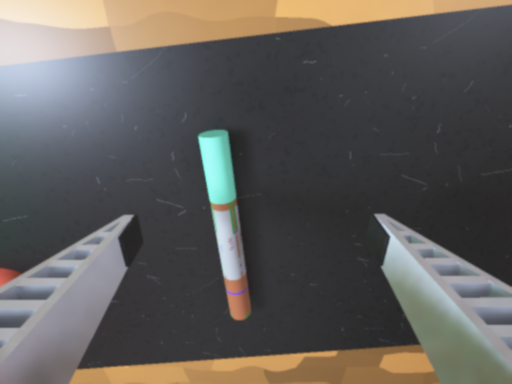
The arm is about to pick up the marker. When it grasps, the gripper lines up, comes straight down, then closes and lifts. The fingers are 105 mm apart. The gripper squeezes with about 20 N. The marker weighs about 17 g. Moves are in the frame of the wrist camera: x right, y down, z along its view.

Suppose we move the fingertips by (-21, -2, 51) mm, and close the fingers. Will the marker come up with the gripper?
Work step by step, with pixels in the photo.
Open fingertips: (140, 214) and (303, 214)
Their height above the table: 5 mm
Way in: clear.
The fingers overlap it by 11 mm from their tips.
Width at the pads: 17 mm
Once gripped, the pads press on it head-on.
Weight: about 17 g
Center of mass: (229, 237), 16 mm horizontally from the middle of where it's gripped
The pads can hold that.
Answer: Yes.

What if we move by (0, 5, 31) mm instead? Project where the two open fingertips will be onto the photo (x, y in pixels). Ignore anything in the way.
(163, 231) and (345, 230)

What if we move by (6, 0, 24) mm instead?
(170, 223) and (361, 222)
